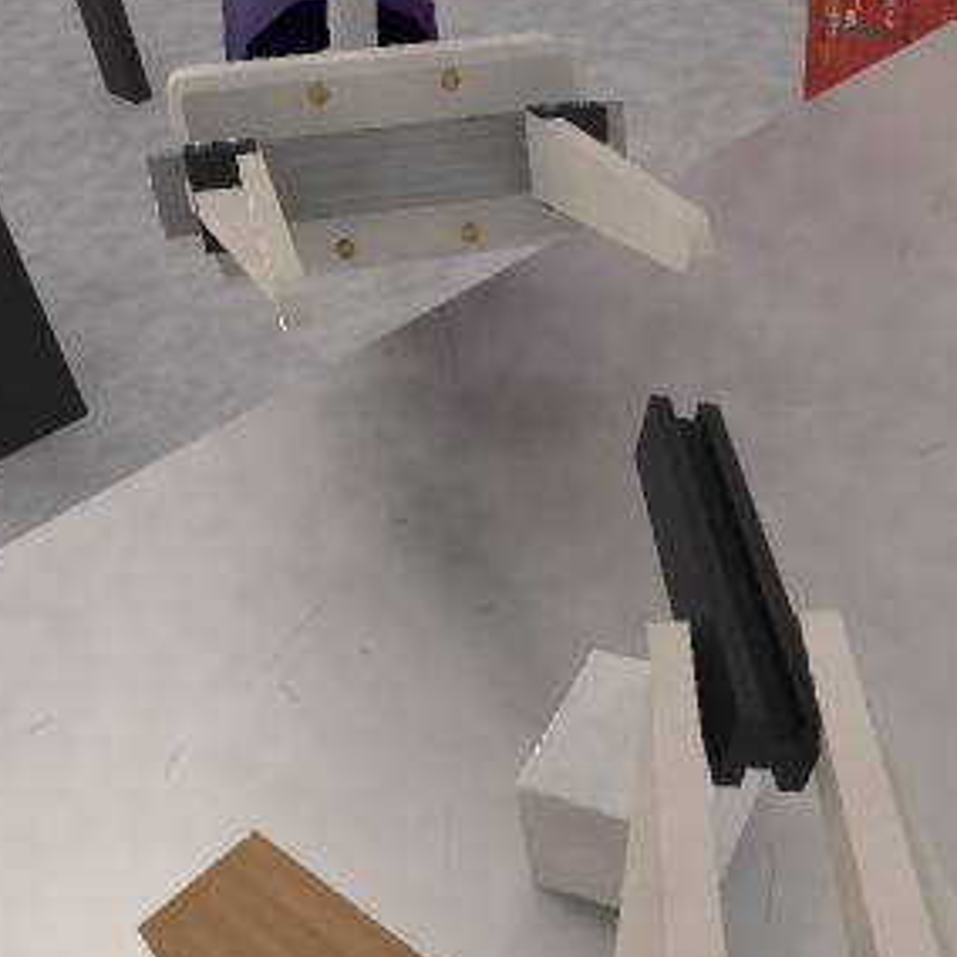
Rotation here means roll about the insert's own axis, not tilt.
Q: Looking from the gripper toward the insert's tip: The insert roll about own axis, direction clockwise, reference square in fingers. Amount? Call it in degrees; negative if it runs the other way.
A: 17
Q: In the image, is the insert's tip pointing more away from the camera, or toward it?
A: away
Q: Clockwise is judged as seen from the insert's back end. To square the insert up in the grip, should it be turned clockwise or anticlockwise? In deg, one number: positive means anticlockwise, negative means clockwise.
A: 17
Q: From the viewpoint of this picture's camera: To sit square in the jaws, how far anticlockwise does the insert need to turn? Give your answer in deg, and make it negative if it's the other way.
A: 17
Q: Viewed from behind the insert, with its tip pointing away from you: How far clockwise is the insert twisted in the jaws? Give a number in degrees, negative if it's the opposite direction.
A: 17
